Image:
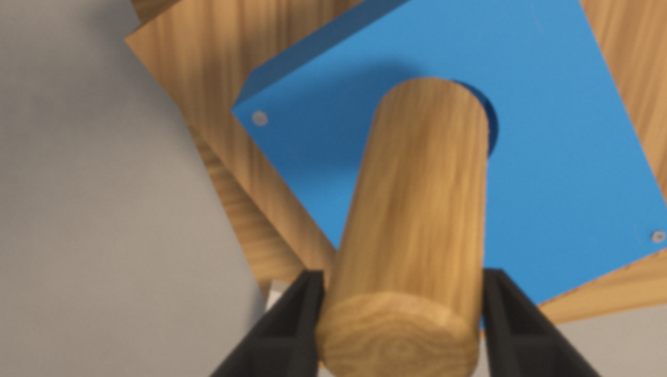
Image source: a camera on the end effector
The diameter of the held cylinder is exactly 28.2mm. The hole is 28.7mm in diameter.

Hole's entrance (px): (444, 132)
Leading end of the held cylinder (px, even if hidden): (430, 125)
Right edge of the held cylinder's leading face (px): (479, 122)
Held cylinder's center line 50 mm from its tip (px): (409, 261)
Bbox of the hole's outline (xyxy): [390, 79, 498, 180]
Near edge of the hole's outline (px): (438, 80)
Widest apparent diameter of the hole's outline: 109 px
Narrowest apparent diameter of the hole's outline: 101 px
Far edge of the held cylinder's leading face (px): (436, 166)
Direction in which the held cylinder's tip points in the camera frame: [0.11, -0.68, 0.73]
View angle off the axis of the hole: 24°
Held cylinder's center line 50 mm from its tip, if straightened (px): (440, 231)
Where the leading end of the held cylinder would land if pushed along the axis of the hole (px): (429, 110)
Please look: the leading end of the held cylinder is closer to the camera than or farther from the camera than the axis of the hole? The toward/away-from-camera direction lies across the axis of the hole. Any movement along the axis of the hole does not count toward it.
Closer
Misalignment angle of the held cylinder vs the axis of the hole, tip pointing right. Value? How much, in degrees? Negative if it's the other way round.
8
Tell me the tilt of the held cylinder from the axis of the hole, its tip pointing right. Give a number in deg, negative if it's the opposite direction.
8
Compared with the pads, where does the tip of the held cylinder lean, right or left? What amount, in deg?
Right, 7°
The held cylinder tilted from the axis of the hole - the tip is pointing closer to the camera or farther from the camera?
Closer
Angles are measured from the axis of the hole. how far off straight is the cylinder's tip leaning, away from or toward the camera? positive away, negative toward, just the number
-7°
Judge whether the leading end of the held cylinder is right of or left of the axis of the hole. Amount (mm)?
Left, 3 mm
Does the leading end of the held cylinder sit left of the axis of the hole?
Yes
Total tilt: 11°
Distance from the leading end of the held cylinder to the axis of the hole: 7 mm
